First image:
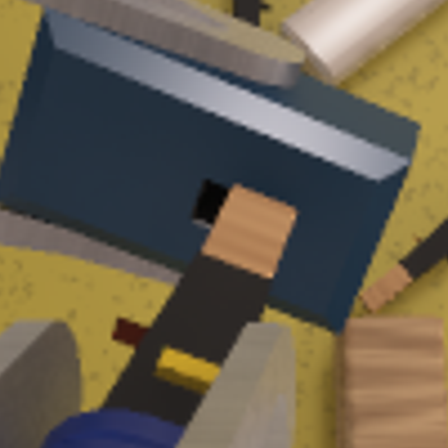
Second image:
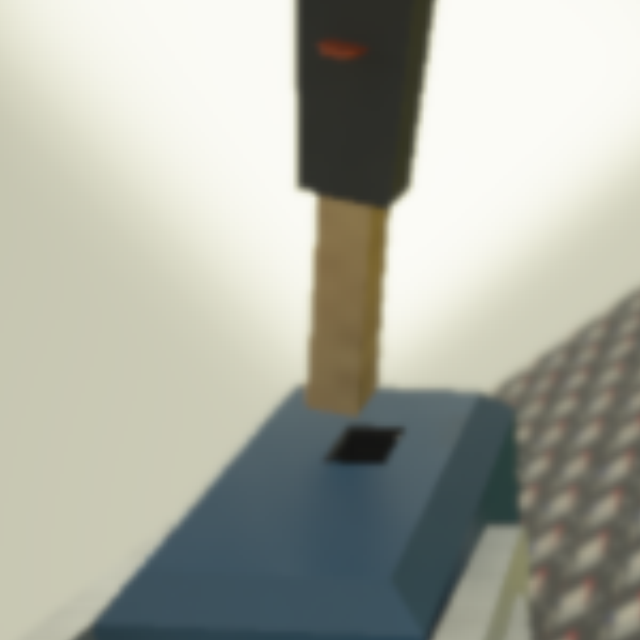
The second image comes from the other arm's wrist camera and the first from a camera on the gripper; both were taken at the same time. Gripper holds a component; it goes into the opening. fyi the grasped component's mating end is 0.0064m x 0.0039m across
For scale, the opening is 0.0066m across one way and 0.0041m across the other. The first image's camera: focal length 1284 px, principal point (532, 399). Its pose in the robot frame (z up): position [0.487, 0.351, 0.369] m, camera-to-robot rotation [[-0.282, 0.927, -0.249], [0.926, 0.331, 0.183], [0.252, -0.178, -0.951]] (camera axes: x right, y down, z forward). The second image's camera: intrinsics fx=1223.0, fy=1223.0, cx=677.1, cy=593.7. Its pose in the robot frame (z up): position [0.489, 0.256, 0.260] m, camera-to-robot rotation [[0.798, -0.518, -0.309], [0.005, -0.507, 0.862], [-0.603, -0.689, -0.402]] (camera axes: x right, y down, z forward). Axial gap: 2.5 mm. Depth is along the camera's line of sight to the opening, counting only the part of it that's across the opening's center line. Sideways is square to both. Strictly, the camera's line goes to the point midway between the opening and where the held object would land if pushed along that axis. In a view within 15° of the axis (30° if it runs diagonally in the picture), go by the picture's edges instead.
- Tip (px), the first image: (260, 212)
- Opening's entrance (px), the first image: (232, 213)
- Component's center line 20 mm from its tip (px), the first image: (212, 322)
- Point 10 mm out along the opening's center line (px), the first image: (211, 247)
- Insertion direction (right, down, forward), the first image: [-0.02, -0.44, 0.90]
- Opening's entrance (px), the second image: (365, 444)
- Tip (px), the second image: (342, 398)
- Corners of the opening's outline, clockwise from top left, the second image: (349, 426), (402, 428), (382, 463), (325, 461)
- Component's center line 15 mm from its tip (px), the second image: (355, 198)
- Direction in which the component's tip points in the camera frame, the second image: [-0.19, 0.85, 0.48]
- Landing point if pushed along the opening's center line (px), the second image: (346, 429)
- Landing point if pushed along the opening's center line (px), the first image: (265, 204)
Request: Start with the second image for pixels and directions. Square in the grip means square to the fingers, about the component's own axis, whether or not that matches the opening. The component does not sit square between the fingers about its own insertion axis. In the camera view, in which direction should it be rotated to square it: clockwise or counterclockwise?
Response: Counterclockwise
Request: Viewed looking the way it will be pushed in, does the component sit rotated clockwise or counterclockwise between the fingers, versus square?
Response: clockwise
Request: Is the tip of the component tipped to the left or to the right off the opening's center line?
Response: Left
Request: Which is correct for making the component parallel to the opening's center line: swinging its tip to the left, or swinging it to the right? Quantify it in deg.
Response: 9° right
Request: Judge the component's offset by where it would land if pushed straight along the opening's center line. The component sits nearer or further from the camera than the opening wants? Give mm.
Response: Further, 3.2 mm.
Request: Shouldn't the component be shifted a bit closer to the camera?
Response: Yes
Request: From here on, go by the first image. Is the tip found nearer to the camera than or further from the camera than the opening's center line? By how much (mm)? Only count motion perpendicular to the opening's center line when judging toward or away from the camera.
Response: 2.5 mm nearer
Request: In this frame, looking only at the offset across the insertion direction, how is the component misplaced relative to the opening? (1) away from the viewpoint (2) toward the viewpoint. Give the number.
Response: 2
